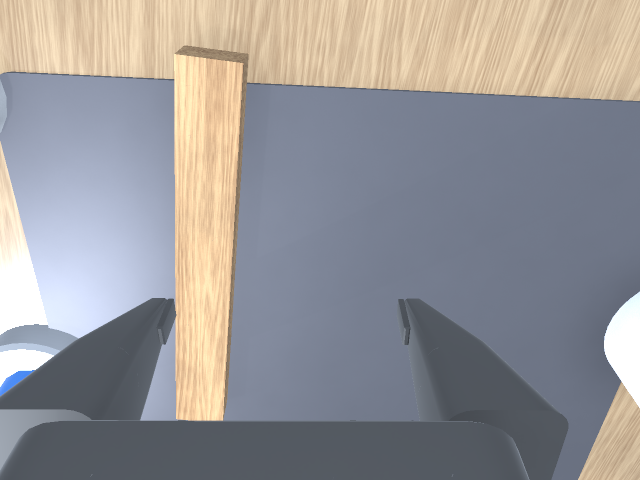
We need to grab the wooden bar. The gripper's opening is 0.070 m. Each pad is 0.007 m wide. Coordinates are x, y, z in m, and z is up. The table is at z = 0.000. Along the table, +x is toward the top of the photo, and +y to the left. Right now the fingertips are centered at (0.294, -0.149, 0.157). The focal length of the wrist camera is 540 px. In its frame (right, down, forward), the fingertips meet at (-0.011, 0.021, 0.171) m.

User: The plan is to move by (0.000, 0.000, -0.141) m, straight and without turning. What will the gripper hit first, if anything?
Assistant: The wooden bar

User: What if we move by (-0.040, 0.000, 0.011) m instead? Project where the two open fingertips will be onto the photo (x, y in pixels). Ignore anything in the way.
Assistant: (183, 422) and (392, 422)

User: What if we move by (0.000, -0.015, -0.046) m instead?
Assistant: (242, 234) and (421, 235)

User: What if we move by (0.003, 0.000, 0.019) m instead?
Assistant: (158, 337) and (406, 338)

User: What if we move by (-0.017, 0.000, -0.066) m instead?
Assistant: (215, 246) and (375, 247)

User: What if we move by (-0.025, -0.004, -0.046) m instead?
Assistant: (217, 288) and (387, 288)

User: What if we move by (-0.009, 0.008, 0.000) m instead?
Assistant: (154, 328) and (370, 329)

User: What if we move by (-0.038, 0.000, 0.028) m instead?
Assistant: (170, 462) and (400, 462)

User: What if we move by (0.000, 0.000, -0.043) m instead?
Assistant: (201, 238) and (383, 238)
